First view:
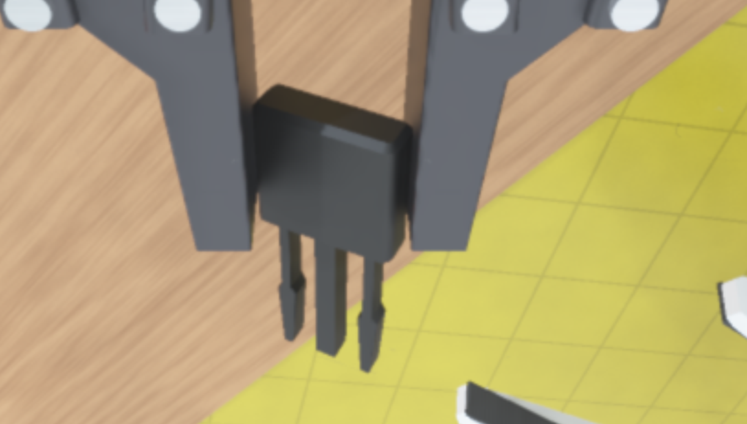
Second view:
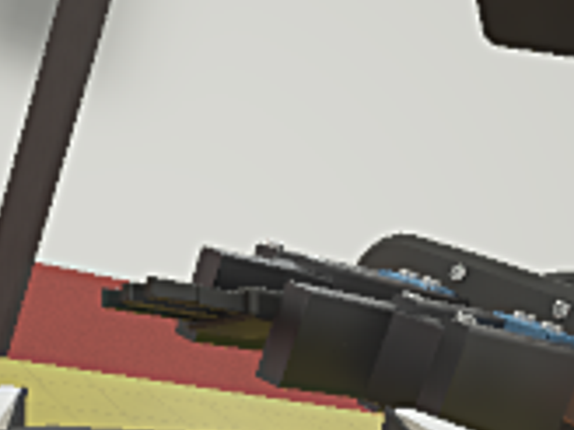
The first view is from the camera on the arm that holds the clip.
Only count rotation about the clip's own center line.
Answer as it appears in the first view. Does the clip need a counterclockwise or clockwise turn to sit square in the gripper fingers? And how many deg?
counterclockwise, 27 degrees
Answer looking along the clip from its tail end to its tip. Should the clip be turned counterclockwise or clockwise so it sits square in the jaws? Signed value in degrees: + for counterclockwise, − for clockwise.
+27
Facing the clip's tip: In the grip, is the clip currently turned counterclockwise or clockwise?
counterclockwise
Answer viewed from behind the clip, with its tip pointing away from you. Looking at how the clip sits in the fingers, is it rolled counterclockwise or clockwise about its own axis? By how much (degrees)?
clockwise, 27 degrees
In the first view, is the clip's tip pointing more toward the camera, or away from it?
away
